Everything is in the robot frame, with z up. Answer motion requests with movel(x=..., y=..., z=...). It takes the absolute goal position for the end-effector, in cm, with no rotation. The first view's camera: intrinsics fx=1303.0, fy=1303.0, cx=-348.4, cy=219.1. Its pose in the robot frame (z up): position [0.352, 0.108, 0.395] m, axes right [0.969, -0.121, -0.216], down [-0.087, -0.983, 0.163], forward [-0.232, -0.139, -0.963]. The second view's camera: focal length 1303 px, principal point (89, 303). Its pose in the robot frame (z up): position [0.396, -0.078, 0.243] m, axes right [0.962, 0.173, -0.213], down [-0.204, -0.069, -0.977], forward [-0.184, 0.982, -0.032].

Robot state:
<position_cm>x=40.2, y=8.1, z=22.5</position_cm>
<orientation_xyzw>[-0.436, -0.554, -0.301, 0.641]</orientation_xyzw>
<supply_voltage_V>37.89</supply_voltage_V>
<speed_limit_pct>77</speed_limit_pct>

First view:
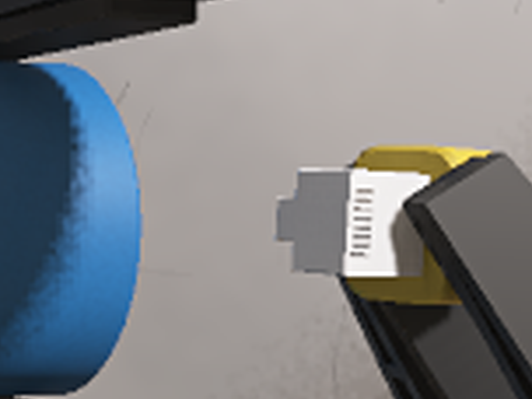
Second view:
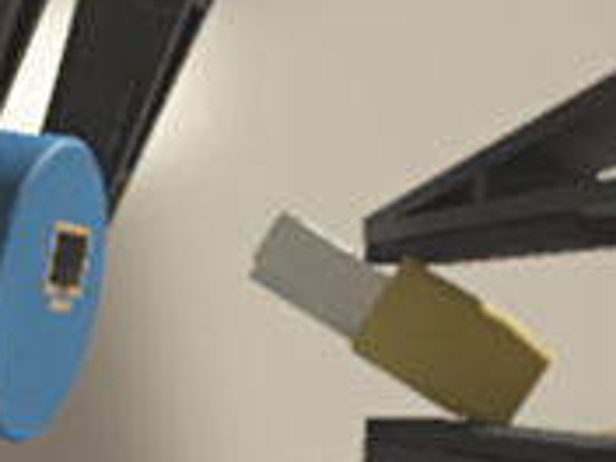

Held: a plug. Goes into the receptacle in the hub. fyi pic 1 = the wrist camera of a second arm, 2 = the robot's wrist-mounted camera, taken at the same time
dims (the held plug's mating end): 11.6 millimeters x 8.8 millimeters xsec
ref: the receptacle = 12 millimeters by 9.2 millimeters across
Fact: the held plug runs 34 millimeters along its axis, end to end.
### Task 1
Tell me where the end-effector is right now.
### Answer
x=40.2, y=8.1, z=22.5
